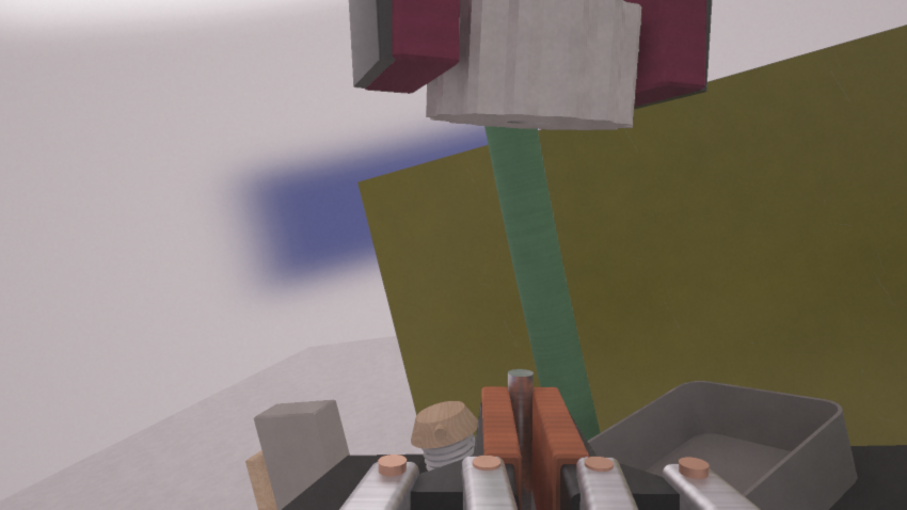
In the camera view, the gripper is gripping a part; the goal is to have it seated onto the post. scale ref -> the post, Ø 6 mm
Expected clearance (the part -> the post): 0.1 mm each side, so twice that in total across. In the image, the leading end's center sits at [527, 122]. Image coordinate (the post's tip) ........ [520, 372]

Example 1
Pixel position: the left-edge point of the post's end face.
[507, 372]
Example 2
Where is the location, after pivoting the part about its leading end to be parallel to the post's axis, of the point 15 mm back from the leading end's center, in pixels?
[528, 22]
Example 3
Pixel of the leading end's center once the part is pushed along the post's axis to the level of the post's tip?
[525, 463]
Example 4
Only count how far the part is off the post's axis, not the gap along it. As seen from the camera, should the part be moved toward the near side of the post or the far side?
far
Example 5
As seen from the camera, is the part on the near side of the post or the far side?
near
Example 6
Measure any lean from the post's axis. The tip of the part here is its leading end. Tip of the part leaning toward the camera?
No
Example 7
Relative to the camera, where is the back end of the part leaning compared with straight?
Toward the camera
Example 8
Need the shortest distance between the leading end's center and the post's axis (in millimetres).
49 mm
